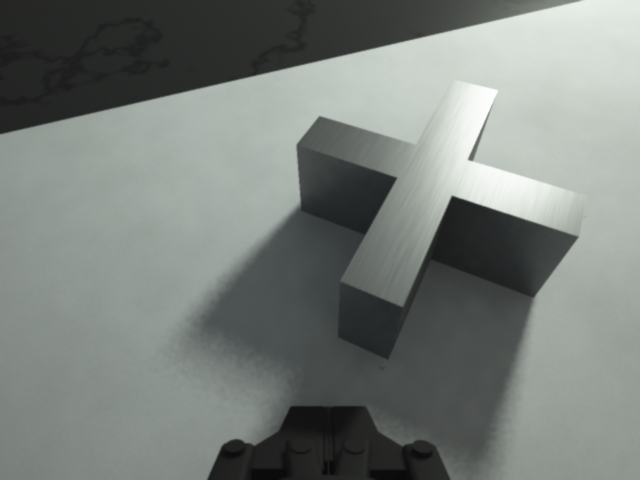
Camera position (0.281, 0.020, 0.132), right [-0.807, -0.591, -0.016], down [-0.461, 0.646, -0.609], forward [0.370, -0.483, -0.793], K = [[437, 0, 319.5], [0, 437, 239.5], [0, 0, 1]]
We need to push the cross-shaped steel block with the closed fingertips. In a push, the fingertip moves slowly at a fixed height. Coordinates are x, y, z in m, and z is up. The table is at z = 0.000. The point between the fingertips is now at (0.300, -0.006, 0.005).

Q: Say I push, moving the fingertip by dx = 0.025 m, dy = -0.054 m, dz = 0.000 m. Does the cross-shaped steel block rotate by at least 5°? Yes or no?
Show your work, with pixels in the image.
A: The push goes from (328, 425) to (358, 254).
In the image, it goes mostly up.
The center of mass is at (423, 204). Projected to the push's height, it's at (418, 226).
The push's line passes left of the center of mass.
Pushing up, left of the center of mass, turns it clockwise.
Answer: Yes

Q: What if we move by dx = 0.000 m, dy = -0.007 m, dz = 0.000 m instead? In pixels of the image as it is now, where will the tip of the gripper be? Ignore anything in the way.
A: (342, 405)

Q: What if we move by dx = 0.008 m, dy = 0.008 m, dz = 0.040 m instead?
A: (271, 379)
